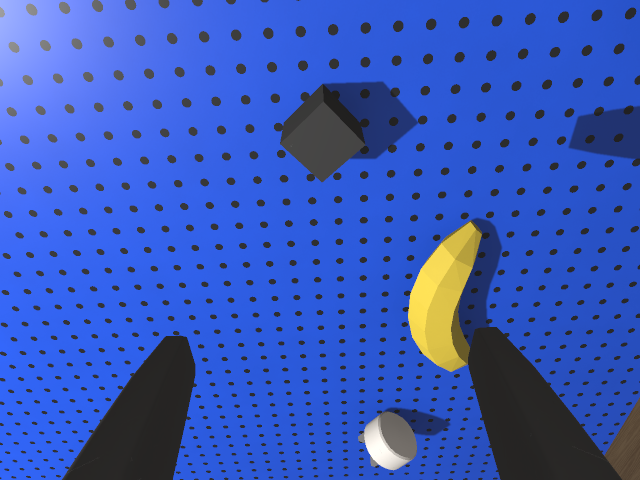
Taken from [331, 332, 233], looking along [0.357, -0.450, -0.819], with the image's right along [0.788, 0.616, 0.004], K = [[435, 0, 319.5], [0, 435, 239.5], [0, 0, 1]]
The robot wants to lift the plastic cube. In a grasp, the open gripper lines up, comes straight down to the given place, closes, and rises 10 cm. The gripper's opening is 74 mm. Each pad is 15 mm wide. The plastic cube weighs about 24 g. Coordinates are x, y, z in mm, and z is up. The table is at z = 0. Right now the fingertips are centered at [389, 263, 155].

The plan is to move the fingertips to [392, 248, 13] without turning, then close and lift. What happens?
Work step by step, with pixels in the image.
Open fingertips: [245, 166] and [379, 161]
Their height above the table: 13 mm
Way in: clear.
The fingers overlap it by 17 mm from their tips.
They meet a corner or a slope.
That's too steep for friction to hold.
Answer: It slips out as the fingers close.
